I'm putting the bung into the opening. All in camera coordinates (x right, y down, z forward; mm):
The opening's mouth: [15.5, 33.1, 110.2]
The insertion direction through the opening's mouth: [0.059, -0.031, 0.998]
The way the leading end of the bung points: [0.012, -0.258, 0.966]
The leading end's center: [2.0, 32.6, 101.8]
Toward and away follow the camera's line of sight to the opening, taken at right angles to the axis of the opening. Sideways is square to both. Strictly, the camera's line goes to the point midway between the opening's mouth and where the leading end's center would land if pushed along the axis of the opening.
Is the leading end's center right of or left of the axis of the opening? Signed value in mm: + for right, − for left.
-12.9

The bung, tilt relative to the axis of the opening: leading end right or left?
Left

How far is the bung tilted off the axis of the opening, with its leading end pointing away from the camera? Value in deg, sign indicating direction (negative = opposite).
-13.3

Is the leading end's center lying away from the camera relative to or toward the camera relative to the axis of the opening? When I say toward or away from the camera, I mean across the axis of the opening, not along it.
Toward
